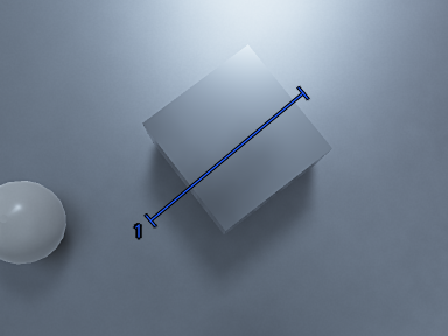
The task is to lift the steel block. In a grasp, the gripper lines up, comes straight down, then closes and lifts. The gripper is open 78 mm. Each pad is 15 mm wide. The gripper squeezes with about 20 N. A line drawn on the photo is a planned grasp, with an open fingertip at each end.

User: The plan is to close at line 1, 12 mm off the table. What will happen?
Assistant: It's held firmly, and lifts cleanly.
